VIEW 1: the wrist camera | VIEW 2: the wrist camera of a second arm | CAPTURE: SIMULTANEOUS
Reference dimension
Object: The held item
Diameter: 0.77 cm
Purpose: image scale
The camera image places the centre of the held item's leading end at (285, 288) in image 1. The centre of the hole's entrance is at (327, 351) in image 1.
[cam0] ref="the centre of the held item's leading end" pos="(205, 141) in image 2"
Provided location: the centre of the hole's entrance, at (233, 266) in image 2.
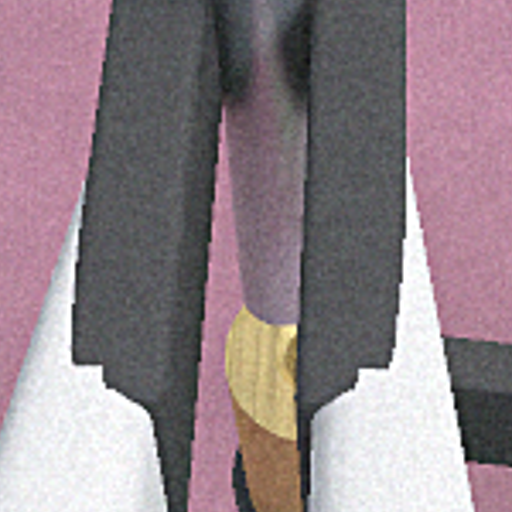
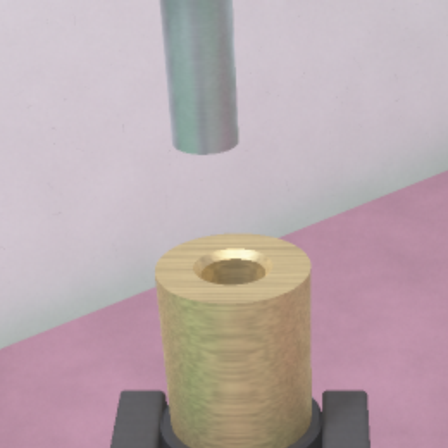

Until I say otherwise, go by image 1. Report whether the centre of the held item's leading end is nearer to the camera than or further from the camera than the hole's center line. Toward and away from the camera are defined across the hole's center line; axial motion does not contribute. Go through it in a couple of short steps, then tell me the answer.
Image 1: tip at (285, 288), hole at (327, 351)
Image 2: tip at (205, 141), hole at (233, 266)
Let g be the gap along the axis, d the offset away from image 1's camera, and s the offset to the right in image 1
s ≈ -2.9 mm
In image 1 it looks 5.7 mm out along the axis: 0.52 g + 0.85 d + 0.01 s = 5.7
In image 2 it looks 14.3 mm out along the axis: 0.9 g + 0.04 d - 0.44 s = 14.3
Solving: g = 14.6 mm, d = -2.2 mm
Final answer: Nearer

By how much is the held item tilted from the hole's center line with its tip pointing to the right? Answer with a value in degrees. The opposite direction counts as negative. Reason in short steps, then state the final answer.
Tip at (285, 288)
30 mm back along its center line: (270, 63)
If it were straight, that would be at (254, 65)
The difference has a component of 15.6 px to the right
At about 13.53 px/mm, that's 15.6 / 13.53 = 1.2 mm
Its rear end leans asin(1.2 / 30) = 2° that way, so its tip points to the left
Final answer: -2

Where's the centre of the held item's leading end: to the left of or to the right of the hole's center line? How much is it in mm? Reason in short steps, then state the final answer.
Tip at (285, 288), hole at (327, 351)
Gap along the axis ≈ 14.6 mm
Pushed straight in, it lands at (298, 375)
Its miss has a component of 32.0 px to the left
Scale that way ≈ 10.88 px/mm
Offset = 32.0 / 10.88 = 2.9 mm
Final answer: Left, 2.9 mm
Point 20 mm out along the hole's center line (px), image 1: (312, 227)
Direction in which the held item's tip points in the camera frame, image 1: [0.00, 0.67, 0.74]
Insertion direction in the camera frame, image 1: [0.04, 0.66, 0.75]
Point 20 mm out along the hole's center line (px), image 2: (223, 101)
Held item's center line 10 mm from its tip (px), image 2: (199, 52)
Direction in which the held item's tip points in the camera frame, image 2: [0.00, 0.78, 0.62]
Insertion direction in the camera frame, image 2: [0.00, 0.81, 0.59]
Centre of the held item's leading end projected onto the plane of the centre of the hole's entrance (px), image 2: (213, 257)
